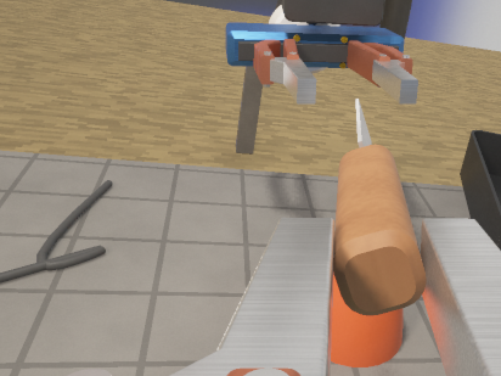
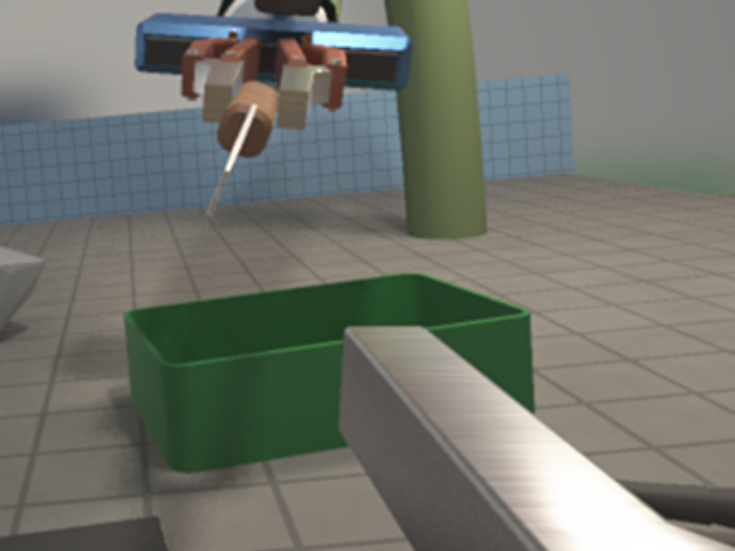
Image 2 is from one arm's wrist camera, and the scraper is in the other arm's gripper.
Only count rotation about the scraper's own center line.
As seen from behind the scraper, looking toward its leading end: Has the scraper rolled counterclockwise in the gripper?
yes
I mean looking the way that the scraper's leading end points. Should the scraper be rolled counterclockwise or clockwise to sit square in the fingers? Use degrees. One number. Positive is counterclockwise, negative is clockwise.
-17
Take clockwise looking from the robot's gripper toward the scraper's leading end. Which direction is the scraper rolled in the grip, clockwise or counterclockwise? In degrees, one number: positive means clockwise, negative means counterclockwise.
-17
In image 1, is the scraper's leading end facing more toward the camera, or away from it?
away
